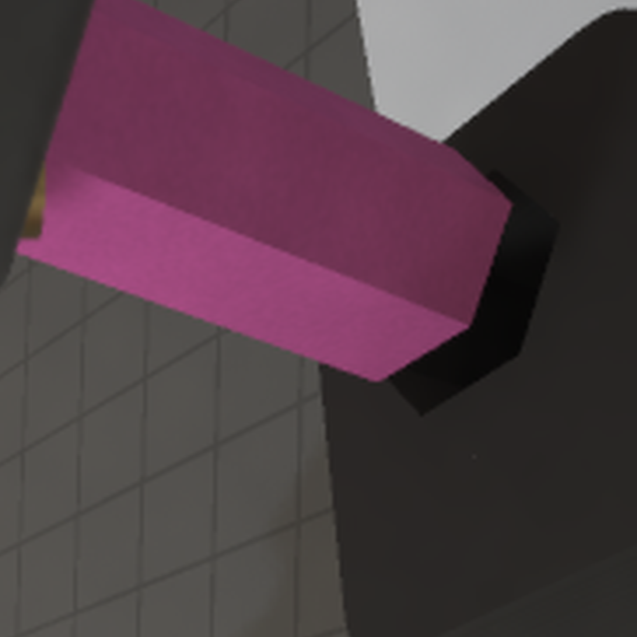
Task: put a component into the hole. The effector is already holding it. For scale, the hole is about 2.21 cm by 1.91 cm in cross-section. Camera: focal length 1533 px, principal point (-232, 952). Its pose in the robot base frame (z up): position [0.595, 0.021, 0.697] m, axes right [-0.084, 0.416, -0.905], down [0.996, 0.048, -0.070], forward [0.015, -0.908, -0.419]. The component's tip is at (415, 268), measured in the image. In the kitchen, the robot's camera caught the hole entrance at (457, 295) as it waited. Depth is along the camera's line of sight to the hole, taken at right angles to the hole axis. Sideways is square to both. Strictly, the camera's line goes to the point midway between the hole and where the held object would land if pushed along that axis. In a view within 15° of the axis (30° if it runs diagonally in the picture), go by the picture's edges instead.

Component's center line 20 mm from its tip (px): (252, 200)
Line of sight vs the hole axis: 47°
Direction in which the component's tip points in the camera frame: [0.89, 0.09, 0.45]
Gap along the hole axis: 6.5 mm
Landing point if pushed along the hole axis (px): (465, 285)
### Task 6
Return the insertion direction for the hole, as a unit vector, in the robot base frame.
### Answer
[0.00, 0.00, -1.00]
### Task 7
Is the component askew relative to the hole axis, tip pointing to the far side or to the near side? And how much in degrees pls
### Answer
1° to the far side
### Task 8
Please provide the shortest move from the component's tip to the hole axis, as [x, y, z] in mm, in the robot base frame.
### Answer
[0.5, -0.9, 0.0]
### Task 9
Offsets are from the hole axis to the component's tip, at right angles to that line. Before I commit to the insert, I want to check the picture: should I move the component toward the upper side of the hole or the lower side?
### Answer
Move it toward the lower side in the picture.
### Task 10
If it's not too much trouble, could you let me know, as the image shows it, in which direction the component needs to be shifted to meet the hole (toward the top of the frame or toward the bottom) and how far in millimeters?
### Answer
Toward the bottom of the frame, 0.9 mm
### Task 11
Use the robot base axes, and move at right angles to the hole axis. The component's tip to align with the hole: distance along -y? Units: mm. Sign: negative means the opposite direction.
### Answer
0.9
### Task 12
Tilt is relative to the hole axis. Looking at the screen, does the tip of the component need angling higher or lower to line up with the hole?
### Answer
Higher
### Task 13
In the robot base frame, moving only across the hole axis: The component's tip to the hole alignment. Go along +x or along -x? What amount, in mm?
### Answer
0.5 mm +x
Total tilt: 2°
